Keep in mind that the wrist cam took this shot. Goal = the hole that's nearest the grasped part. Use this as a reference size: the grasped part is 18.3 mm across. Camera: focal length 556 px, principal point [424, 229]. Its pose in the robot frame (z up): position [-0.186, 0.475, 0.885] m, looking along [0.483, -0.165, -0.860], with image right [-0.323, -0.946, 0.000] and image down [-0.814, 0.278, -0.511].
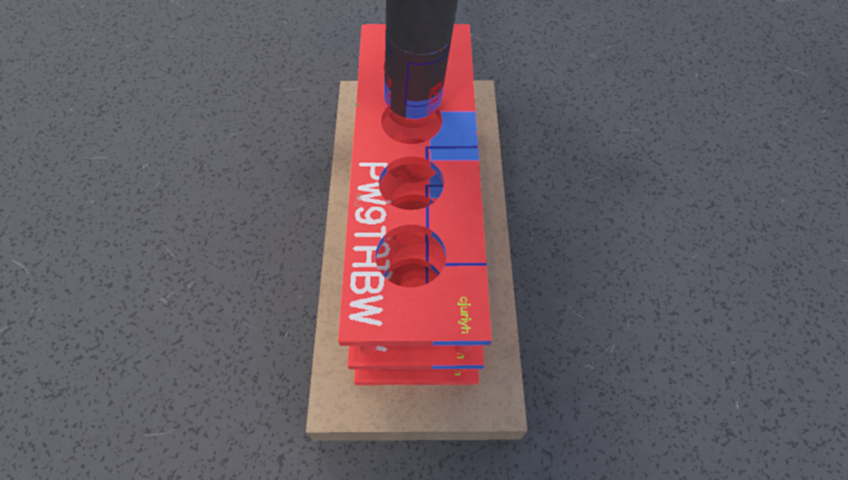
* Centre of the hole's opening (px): [411, 120]
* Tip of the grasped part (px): [412, 96]
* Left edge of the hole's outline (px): [381, 120]
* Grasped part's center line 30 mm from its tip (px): [419, 22]
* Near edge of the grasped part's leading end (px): [413, 119]
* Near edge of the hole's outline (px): [412, 144]
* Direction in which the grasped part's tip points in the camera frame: [-0.08, 0.44, 0.89]
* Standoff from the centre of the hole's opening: 3.4 mm
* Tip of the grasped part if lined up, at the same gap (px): [411, 112]
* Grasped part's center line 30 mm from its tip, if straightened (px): [410, 16]
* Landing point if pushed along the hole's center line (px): [413, 103]
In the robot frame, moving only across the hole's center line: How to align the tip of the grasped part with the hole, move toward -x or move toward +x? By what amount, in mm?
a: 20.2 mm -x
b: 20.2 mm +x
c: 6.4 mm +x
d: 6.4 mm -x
d
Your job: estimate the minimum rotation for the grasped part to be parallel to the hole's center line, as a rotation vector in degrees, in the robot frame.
[-3, 6, 0]
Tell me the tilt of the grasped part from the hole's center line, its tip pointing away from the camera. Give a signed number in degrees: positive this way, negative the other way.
5
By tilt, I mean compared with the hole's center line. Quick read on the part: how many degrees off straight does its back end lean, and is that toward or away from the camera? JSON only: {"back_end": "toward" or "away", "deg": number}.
{"back_end": "toward", "deg": 5}
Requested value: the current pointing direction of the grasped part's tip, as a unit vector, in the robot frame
[0.10, 0.05, -0.99]
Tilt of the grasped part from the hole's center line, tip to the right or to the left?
Left
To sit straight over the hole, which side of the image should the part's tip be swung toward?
Right
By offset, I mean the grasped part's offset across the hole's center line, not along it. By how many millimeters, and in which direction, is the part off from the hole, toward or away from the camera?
6.9 mm away from the camera
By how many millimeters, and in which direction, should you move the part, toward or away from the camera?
6.9 mm toward the camera
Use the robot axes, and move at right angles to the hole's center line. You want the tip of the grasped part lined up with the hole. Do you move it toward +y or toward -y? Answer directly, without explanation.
+y
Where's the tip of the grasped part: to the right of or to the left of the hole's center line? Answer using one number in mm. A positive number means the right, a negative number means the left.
0.5
